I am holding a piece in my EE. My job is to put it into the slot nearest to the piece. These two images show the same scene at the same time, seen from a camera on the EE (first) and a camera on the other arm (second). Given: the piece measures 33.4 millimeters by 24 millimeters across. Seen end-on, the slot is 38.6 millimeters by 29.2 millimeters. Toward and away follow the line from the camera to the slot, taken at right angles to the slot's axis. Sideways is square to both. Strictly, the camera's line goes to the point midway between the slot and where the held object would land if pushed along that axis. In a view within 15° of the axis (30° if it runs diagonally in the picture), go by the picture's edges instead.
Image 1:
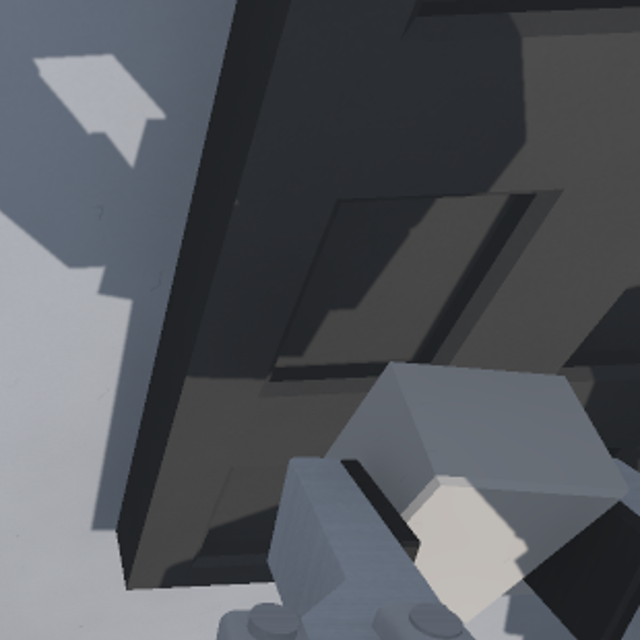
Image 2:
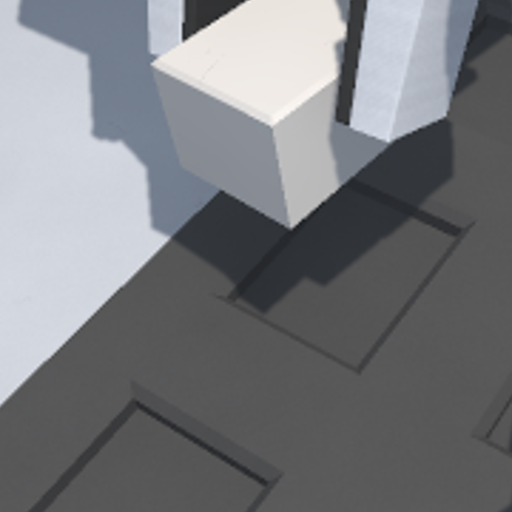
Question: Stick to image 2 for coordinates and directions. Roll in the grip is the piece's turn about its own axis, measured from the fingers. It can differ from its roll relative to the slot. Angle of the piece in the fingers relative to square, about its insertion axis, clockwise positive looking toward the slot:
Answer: +6°

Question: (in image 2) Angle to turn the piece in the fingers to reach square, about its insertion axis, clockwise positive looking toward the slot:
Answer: -6°

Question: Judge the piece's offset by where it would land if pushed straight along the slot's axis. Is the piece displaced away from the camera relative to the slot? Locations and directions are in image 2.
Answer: Yes

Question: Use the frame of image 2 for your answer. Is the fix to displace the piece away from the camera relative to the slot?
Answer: No

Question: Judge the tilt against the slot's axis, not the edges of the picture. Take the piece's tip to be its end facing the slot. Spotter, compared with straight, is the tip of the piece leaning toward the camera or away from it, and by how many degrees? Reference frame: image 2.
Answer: Toward the camera, 4°

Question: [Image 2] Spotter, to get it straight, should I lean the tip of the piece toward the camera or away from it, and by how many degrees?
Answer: Away from the camera, 4°

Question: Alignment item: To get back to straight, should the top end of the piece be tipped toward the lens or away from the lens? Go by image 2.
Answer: The top end should be tipped 4° toward the lens.

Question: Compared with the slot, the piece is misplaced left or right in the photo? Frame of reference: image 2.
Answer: Left

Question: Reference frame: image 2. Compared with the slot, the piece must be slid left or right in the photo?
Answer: Right

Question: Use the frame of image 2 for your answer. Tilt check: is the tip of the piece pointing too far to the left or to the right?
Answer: right

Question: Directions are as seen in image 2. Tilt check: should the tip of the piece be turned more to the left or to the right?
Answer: left

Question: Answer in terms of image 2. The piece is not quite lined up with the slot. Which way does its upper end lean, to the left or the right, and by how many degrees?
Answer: To the left, 2°

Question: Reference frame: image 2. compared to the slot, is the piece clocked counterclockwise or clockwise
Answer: clockwise

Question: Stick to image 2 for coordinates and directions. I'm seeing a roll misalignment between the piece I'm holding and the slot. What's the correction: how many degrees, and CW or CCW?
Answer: 6° CCW
